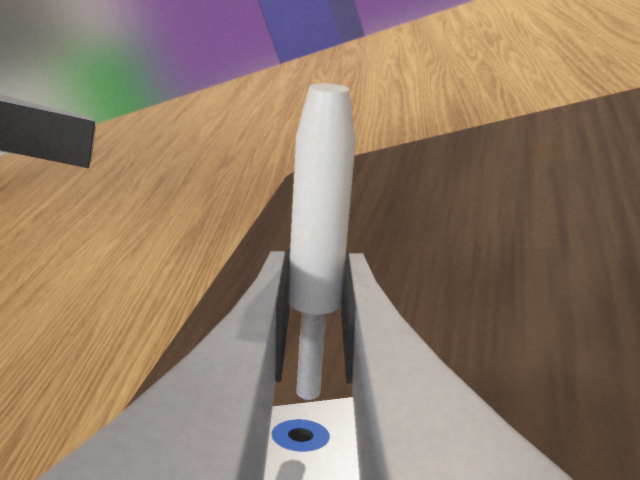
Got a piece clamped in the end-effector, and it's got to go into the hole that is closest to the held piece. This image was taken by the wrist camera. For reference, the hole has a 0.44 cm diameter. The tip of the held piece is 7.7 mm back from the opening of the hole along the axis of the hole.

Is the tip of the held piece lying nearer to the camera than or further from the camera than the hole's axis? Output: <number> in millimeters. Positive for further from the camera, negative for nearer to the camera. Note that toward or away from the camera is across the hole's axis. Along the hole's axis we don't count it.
0
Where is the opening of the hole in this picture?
[300, 434]
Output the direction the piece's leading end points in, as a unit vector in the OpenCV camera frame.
[-0.06, 0.91, 0.41]
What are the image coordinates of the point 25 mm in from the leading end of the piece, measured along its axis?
[317, 260]
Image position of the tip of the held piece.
[308, 394]
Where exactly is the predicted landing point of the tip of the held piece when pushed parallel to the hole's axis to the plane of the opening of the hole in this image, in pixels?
[305, 435]
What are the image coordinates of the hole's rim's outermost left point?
[287, 434]
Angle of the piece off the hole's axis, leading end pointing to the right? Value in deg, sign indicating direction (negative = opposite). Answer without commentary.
0
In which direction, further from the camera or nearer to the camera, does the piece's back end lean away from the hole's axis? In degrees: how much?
8 degrees nearer
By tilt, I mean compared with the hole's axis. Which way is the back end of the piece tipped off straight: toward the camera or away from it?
The back end is tipped toward the camera.
